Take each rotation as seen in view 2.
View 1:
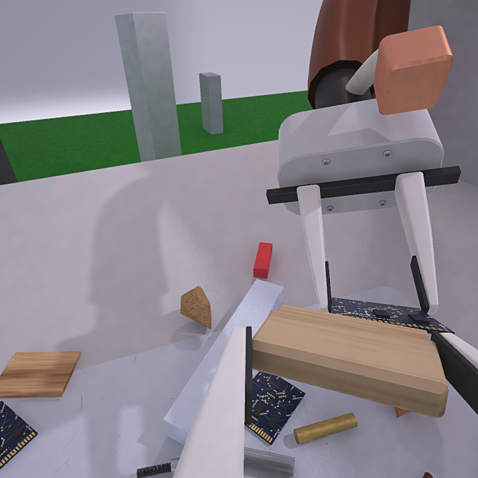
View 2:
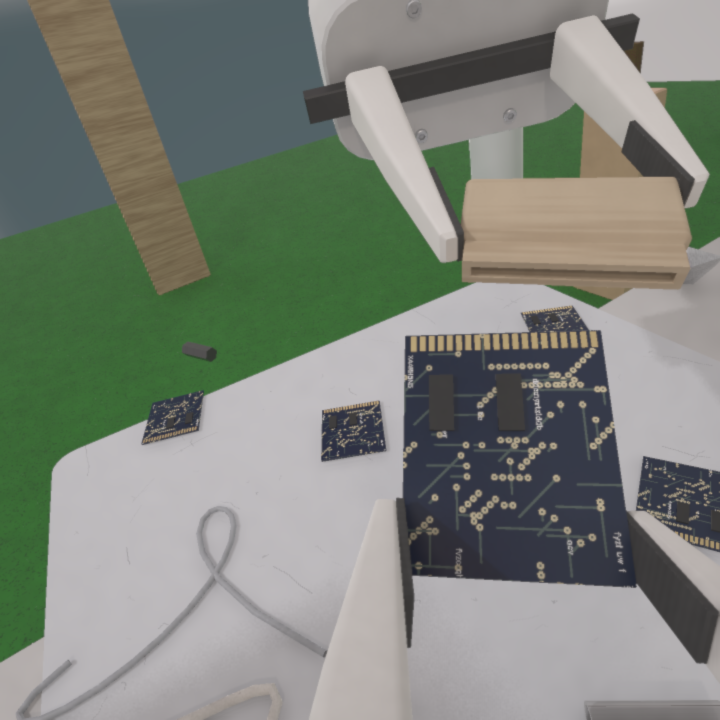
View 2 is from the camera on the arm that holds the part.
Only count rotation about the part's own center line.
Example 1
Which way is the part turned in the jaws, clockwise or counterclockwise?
counterclockwise
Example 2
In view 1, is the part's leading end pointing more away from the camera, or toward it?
toward
